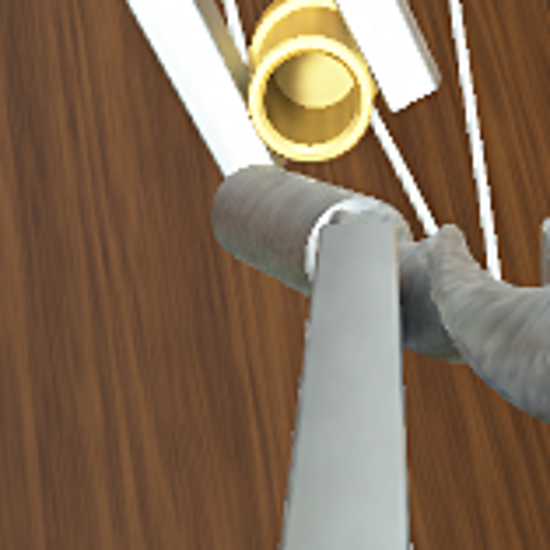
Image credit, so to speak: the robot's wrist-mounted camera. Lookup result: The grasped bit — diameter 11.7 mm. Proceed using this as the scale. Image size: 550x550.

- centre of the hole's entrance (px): [309, 100]
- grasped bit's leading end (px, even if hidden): [255, 211]
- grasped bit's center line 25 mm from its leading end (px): [313, 236]
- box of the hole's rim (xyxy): [262, 53, 357, 147]
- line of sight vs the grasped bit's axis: 16.2°
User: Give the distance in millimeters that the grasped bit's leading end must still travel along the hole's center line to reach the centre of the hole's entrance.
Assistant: Unclear from nearly end-on: roughly 0 to 24 mm. A look from the side would settle it.
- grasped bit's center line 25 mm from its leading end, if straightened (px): [240, 274]
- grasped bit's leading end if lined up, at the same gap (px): [307, 113]
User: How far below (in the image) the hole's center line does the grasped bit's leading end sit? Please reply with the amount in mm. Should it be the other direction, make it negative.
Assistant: 12.1
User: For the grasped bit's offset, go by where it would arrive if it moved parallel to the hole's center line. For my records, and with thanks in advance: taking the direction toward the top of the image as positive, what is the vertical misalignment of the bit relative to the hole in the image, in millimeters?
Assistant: -12.1 mm
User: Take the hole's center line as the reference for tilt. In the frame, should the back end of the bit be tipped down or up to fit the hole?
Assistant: down
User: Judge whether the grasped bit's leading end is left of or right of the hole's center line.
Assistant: left
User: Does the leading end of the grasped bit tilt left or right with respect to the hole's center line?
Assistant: left
